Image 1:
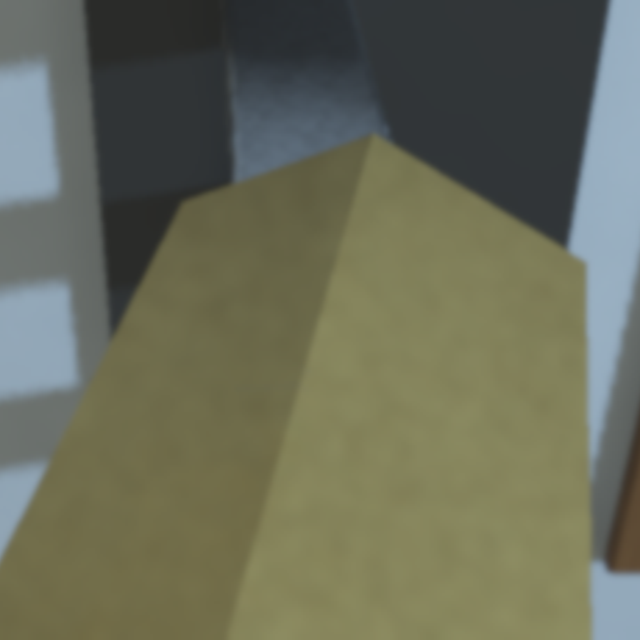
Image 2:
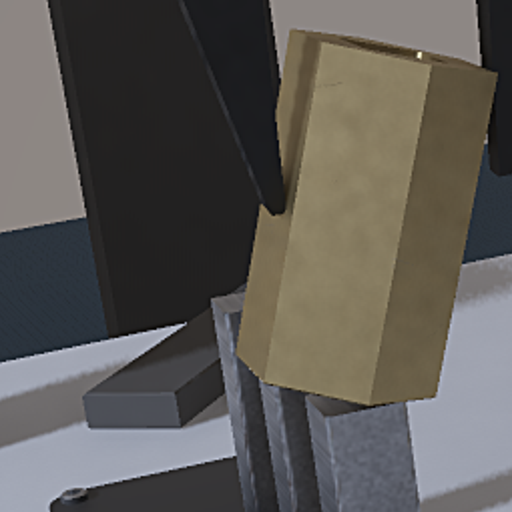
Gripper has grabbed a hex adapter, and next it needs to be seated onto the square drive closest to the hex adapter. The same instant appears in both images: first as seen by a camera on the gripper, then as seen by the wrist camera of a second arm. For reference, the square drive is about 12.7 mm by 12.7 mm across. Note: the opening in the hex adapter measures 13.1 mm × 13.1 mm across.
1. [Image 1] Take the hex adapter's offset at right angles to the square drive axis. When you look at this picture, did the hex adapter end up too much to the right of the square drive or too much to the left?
right

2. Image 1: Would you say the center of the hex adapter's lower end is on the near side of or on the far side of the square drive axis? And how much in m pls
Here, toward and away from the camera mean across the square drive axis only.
0.001 m to the near side

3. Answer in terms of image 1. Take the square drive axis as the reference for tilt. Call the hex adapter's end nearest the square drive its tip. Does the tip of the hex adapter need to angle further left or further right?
Further left

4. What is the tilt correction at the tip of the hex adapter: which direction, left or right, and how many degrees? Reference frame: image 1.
Left, 17°

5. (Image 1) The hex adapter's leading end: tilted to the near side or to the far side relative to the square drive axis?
Far side

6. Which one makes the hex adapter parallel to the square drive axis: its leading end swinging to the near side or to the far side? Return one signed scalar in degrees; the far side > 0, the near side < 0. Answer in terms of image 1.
-4

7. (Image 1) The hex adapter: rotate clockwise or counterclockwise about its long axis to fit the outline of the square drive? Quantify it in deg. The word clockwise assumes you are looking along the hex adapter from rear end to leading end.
3° clockwise

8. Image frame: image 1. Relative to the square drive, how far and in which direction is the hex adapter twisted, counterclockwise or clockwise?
It's twisted 3° counterclockwise.
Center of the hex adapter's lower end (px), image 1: [372, 316]
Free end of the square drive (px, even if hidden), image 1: [324, 287]
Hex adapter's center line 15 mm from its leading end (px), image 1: [331, 495]
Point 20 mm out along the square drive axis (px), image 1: [363, 535]
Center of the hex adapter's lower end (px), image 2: [335, 377]
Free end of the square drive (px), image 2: [355, 398]
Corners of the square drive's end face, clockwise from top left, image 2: [303, 395], [383, 379], [407, 400], [325, 418]
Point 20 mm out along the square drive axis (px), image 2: [337, 271]
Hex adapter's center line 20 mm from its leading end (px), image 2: [358, 248]
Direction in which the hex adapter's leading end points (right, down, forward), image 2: [-0.20, 0.96, 0.20]
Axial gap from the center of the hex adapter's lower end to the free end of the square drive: 0.004 m
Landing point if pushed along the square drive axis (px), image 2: [339, 404]
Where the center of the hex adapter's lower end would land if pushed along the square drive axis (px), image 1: [363, 273]
